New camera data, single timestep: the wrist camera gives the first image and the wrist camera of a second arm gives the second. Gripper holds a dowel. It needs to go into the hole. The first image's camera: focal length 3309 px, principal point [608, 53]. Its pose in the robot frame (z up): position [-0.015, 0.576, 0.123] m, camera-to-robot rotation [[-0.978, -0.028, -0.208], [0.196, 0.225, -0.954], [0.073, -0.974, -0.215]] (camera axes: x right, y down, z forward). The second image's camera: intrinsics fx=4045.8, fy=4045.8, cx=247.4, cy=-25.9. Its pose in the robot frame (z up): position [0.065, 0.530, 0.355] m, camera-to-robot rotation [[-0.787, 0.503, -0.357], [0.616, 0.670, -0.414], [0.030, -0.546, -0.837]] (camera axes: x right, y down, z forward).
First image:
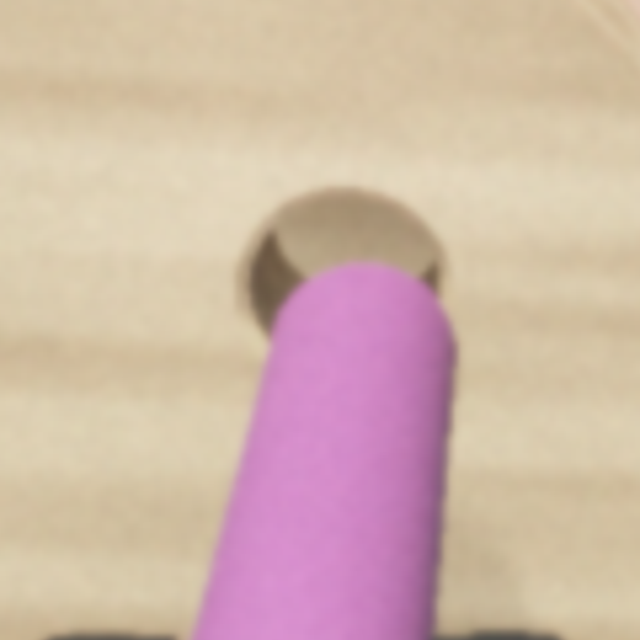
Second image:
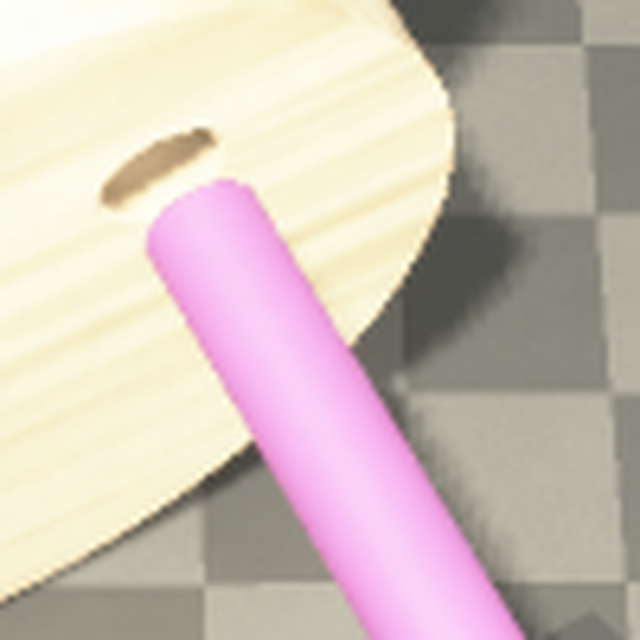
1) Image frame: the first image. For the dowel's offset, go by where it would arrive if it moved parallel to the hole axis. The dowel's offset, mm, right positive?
1.7 mm
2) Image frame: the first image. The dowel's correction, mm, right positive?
-1.7 mm
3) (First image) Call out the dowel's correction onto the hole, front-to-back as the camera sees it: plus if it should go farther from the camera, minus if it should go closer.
-2.1 mm
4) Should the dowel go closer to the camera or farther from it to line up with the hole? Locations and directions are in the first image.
Closer
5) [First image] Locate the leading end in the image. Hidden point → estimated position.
[365, 349]
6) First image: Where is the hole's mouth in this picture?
[344, 292]
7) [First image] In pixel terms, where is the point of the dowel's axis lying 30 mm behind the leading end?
[331, 546]
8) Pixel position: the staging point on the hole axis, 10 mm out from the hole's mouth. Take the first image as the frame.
[333, 347]
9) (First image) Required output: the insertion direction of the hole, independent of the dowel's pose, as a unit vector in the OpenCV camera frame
[-0.02, -0.22, 0.98]
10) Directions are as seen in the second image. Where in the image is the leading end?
[194, 212]
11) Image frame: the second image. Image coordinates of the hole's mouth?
[162, 177]
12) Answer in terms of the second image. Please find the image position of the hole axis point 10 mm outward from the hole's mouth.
[218, 272]
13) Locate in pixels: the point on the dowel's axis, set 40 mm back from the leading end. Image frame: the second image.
[432, 614]
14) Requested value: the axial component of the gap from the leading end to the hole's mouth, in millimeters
3.1 mm
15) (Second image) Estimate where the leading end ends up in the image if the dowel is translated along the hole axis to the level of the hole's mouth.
[177, 184]
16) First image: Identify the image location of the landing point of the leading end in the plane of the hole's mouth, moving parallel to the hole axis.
[368, 333]
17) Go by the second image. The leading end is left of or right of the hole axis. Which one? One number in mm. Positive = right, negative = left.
0.8
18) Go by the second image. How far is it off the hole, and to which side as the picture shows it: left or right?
0.8 mm to the right
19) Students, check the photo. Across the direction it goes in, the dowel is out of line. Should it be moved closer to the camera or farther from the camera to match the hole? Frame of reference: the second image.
Closer
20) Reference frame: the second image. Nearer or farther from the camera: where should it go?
nearer
